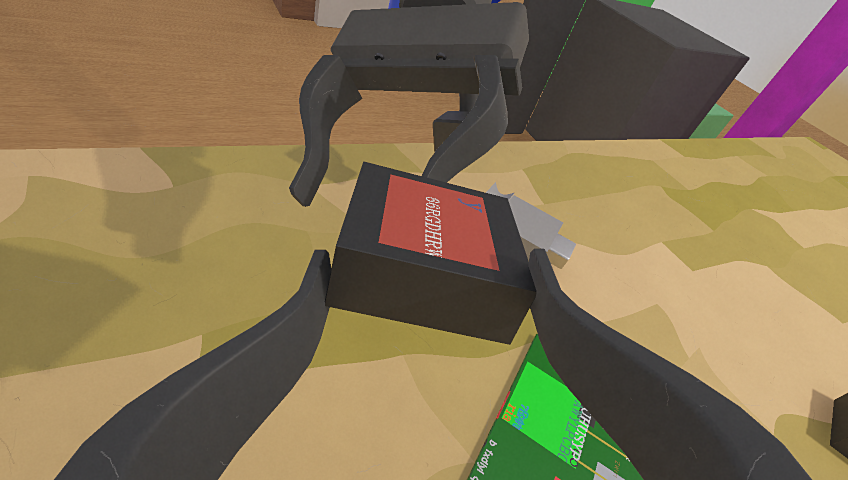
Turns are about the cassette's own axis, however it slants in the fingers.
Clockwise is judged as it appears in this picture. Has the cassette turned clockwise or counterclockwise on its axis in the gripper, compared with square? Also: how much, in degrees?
16° clockwise
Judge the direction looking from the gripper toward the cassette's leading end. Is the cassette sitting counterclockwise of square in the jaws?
No
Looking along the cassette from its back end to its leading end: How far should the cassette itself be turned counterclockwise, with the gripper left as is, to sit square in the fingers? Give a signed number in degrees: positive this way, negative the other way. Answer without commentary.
16
